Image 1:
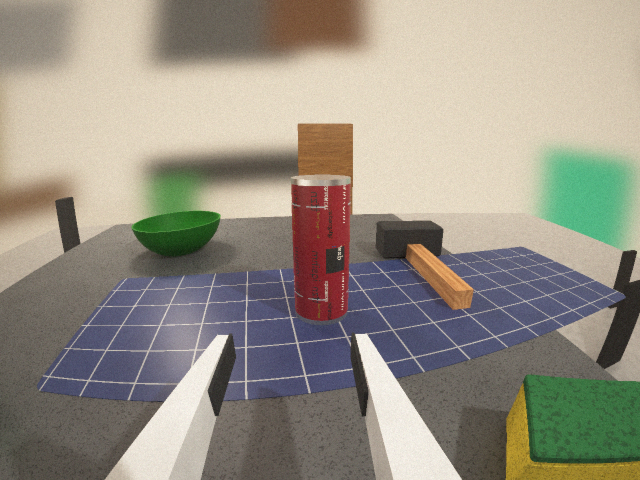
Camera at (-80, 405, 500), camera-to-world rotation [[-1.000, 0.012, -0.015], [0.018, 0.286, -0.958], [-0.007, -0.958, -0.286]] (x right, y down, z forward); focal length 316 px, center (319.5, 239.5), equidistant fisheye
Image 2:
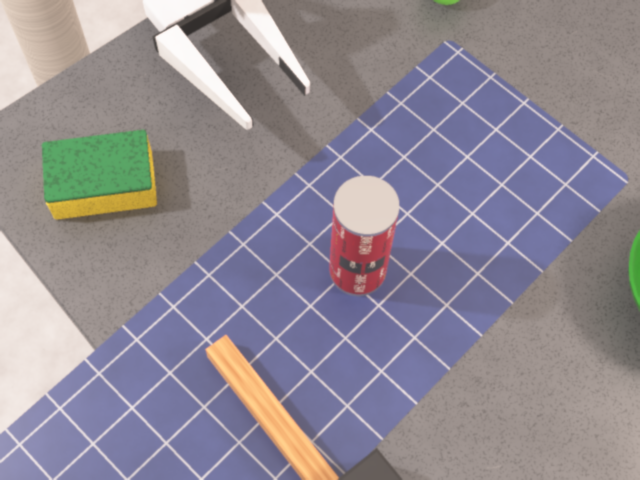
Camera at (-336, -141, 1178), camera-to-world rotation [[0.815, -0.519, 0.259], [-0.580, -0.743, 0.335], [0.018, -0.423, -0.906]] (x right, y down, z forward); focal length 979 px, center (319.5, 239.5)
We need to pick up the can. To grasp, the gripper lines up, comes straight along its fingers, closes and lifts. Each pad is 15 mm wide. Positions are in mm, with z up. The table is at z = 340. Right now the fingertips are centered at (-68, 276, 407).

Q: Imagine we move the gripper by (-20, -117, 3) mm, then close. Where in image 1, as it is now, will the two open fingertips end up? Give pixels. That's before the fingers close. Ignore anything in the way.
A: (289, 260) and (359, 258)

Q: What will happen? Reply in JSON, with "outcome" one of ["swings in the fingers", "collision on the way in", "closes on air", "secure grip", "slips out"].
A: {"outcome": "closes on air"}

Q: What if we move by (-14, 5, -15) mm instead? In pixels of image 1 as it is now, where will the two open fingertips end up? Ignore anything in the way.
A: (263, 376) and (377, 373)

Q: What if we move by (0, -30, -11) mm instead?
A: (247, 331) and (344, 330)
